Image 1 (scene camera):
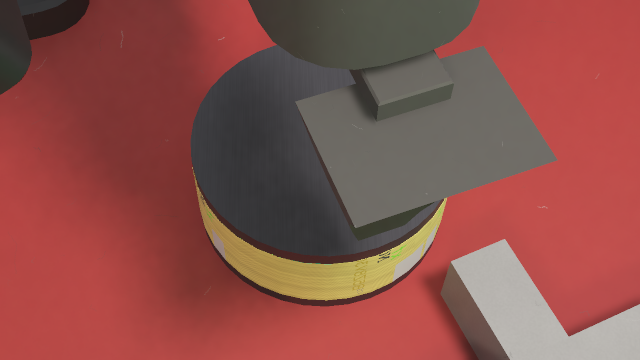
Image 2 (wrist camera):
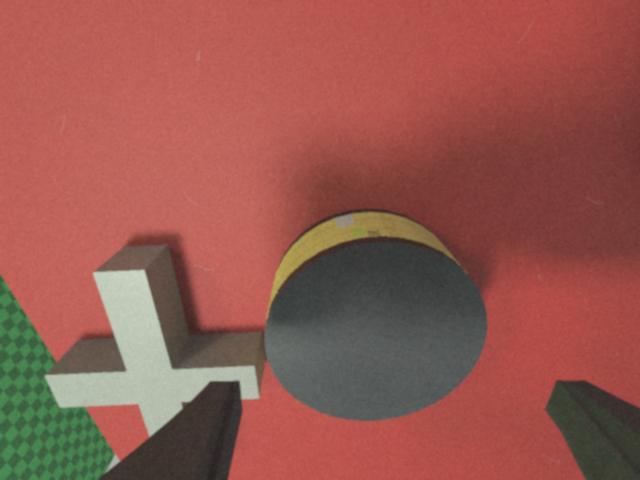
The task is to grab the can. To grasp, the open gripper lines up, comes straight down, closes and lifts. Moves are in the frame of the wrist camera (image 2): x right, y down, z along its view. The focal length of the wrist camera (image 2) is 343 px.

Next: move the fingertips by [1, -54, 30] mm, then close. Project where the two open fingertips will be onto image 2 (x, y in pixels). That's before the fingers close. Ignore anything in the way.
[262, 218] and [500, 221]

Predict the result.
A finger catches its edge, and pushes it aside.

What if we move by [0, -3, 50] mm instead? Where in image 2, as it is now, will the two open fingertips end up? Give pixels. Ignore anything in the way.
[267, 336] and [474, 336]

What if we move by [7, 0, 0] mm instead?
[264, 395] and [572, 394]
